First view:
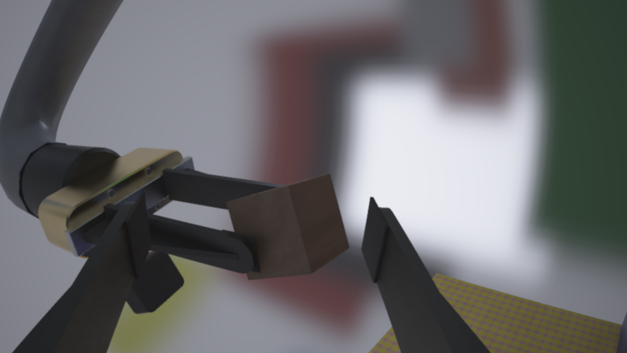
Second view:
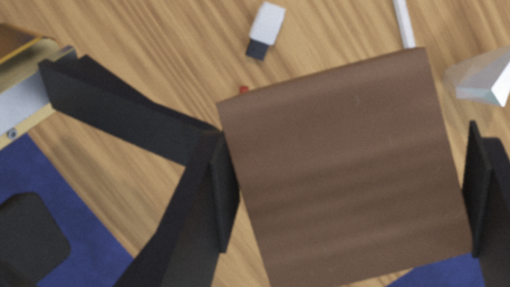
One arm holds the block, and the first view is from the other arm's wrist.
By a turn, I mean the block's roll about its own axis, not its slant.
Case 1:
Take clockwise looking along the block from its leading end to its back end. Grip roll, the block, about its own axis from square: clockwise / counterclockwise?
Clockwise
